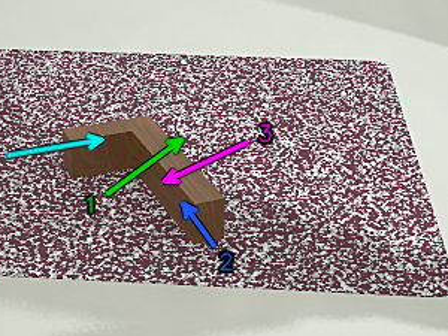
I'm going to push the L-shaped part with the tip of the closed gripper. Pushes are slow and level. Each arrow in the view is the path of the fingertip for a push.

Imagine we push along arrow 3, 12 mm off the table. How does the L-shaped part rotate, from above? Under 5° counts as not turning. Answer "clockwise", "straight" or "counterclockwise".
clockwise
